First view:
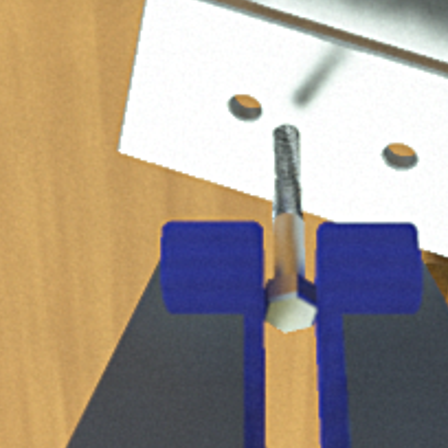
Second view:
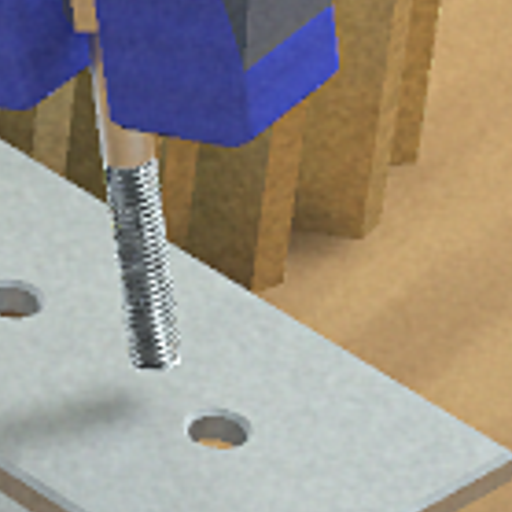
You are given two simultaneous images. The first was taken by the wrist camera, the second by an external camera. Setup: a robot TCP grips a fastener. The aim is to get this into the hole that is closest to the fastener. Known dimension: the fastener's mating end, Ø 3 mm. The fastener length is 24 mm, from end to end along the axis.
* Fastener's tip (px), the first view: x=285, y=133
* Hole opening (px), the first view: x=244, y=108
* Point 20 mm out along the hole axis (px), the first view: x=190, y=247
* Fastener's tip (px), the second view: x=155, y=361
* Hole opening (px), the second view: x=217, y=428
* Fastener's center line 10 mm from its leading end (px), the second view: x=134, y=201
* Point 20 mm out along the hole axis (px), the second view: x=257, y=127
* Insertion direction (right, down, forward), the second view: [-0.10, 0.86, 0.50]
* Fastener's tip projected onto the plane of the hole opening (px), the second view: x=151, y=392
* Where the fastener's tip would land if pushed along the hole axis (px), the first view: x=290, y=119
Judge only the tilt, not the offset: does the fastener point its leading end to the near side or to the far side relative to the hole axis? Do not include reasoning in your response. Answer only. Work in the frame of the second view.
Near side
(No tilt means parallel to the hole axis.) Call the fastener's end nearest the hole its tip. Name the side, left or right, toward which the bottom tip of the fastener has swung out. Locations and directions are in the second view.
right
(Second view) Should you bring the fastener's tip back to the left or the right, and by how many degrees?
The left, 13°
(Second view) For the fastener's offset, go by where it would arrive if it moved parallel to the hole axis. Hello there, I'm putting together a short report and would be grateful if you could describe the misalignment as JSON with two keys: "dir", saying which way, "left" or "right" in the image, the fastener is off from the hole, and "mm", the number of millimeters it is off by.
{"dir": "left", "mm": 3.9}
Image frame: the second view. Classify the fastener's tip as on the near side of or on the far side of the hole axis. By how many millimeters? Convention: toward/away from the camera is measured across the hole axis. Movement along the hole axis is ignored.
Far side, 2.7 mm
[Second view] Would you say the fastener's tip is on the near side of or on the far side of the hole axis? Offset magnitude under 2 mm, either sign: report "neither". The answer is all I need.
Far side
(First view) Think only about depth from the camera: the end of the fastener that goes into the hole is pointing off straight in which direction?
Away from the camera
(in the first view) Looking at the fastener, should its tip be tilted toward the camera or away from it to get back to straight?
toward
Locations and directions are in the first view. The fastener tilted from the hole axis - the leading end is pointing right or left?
Left
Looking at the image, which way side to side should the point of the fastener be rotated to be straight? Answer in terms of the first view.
Right
